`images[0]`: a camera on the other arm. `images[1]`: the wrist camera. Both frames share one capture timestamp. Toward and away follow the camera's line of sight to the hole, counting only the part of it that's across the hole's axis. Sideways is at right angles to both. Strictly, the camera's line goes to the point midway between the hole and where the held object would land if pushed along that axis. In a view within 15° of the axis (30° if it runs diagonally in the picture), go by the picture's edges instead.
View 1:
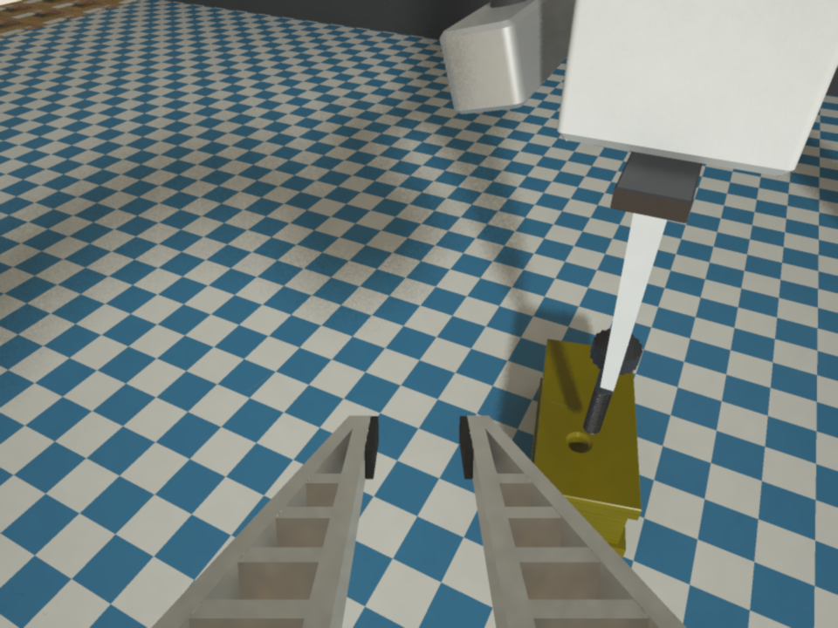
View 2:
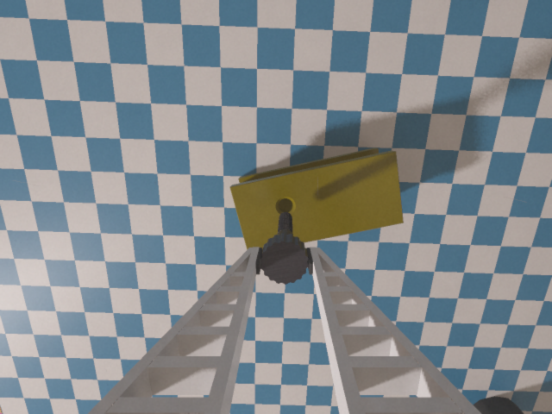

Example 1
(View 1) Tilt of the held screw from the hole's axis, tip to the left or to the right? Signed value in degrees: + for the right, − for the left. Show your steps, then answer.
Tip at (591, 428)
20 mm back along its center line: (600, 398)
If it were straight, that would be at (599, 397)
The difference has a component of 1.4 px to the right
At about 2.43 px/mm, that's 1.4 / 2.43 = 0.6 mm
Its tail end leans asin(0.6 / 20) = 2° that way, so its tip points to the left
Answer: -2
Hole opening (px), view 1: (578, 442)
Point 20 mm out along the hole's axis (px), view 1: (586, 413)
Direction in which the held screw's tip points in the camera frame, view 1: [-0.02, 0.76, 0.65]
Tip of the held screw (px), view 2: (285, 218)
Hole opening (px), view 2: (285, 206)
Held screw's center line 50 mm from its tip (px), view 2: (284, 260)
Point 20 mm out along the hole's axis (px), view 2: (285, 216)
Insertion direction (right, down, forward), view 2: [0.00, -0.26, 0.97]
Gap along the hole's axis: 12.1 mm
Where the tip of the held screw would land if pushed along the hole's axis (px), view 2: (285, 212)
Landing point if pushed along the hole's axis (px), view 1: (586, 445)
